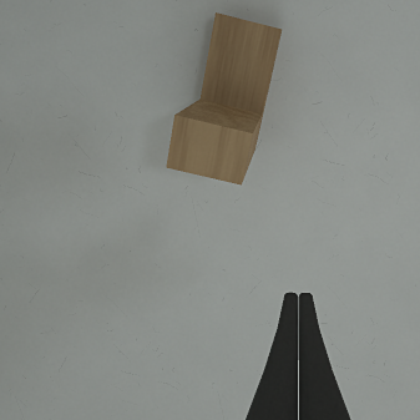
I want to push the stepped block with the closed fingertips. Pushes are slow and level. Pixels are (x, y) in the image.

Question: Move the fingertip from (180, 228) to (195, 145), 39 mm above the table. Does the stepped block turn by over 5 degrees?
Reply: Yes.
